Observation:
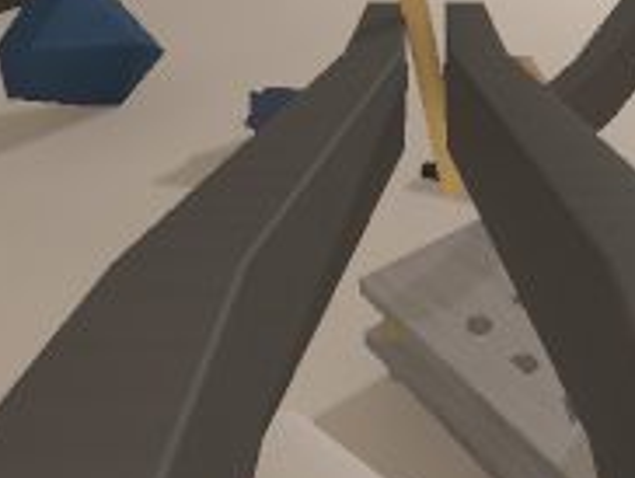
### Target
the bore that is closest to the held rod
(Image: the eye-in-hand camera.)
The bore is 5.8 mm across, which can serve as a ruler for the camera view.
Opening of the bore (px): (478, 325)
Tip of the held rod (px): (454, 191)
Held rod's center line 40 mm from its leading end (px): (416, 15)
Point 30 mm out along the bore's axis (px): (473, 206)
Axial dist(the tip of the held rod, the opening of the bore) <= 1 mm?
No
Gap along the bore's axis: 33.7 mm
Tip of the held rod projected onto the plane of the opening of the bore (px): (461, 325)
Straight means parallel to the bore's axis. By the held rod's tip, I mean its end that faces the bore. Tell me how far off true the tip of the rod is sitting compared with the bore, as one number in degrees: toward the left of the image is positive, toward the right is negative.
-7°
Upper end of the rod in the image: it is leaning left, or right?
left
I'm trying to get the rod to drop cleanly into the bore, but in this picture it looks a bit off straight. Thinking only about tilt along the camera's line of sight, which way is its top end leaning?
Toward the camera
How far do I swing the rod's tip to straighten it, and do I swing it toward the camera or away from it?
5°, toward the camera
